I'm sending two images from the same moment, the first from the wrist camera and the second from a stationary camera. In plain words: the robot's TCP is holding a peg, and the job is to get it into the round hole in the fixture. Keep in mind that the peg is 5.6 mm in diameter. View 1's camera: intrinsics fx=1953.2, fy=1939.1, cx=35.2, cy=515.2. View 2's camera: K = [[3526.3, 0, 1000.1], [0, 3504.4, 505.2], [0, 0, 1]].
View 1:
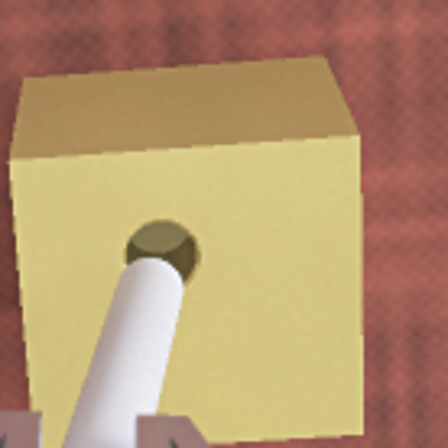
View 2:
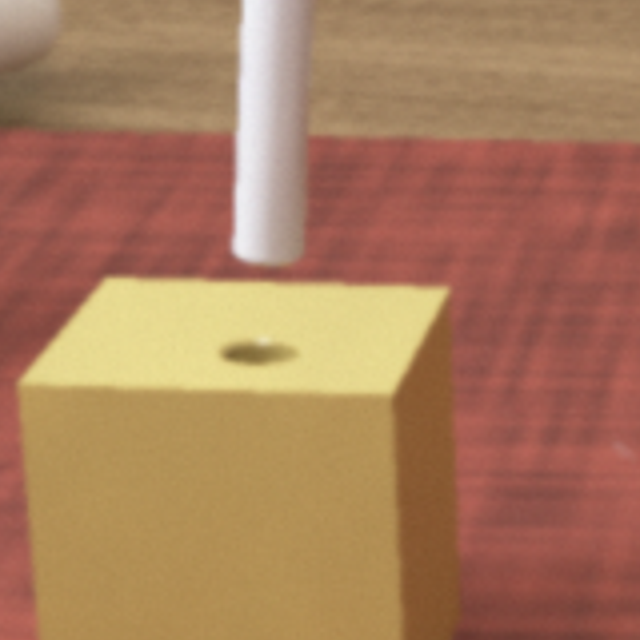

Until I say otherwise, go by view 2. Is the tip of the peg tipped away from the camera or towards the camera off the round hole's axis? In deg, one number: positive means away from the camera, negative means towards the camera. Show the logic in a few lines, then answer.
If it were straight, the peg would be seen about 73° from end-on
It's seen about 69° from end-on
Its rear end leans 73 - 69 = 4° towards the camera, so its tip points away from the camera
Final answer: 4

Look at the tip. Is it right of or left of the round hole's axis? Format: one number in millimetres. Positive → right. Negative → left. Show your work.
Tip at [268, 256], round hole at [261, 351]
Gap along the axis ≈ 8.4 mm
Pushed straight in, it lands at [274, 351]
Its miss has a component of 12.3 px right
Scale that way ≈ 12.14 px/mm
Offset = 12.3 / 12.14 = 1.0 mm
Final answer: 1.0

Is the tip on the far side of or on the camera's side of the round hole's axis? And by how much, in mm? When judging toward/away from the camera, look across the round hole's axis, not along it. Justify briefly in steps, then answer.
View 2: tip at [268, 256], round hole at [261, 351]
View 1: tip at [150, 287], round hole at [160, 257]
Let g be the gap along the axis, d the offset away from view 2's camera, and s the offset to the right in view 2
s ≈ 1.0 mm
In view 2 it looks 7.9 mm out along the axis: 0.95 g + 0.32 d = 7.9
In view 1 it looks 2.5 mm out along the axis: 0.31 g + 0.93 d + 0.2 s = 2.5
Solving: g = 8.4 mm, d = -0.3 mm
Final answer: Camera's side, 0.3 mm

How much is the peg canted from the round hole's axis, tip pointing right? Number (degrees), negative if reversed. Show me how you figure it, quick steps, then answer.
Tip at [268, 256]
20 mm back along its center line: [278, 26]
If it were straight, that would be at [256, 22]
The difference has a component of 22.1 px right
At about 12.59 px/mm, that's 22.1 / 12.59 = 1.8 mm
Its rear end leans asin(1.8 / 20) = 5° that way, so its tip points left
Final answer: -5
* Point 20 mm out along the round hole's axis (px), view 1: [166, 334]
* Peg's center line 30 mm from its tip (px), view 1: [115, 410]
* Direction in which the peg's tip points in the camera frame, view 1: [0.14, -0.40, 0.91]
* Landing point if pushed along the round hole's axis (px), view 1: [148, 257]
